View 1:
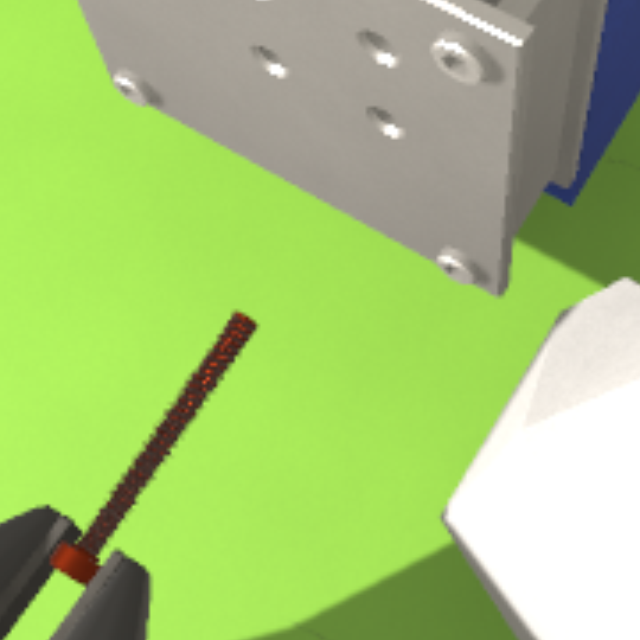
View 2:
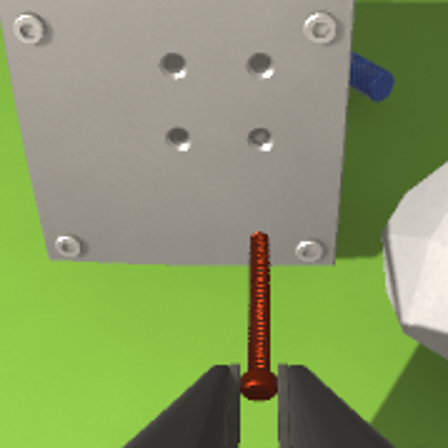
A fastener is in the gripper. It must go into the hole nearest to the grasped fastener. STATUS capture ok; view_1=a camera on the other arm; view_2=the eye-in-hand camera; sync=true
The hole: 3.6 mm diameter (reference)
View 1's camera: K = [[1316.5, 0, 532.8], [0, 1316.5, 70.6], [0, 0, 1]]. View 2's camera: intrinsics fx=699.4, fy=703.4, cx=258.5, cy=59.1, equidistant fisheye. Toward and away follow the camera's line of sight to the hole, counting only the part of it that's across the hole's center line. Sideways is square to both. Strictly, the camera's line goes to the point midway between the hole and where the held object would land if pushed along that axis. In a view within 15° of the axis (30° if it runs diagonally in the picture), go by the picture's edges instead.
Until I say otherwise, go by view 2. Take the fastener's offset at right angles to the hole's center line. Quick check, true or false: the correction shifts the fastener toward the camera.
True
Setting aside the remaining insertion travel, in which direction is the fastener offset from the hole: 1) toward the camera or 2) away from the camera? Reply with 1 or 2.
2
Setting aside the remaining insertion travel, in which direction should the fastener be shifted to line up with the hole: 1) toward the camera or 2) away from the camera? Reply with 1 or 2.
1
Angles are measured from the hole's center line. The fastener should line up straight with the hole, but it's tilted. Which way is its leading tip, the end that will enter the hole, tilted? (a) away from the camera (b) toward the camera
b
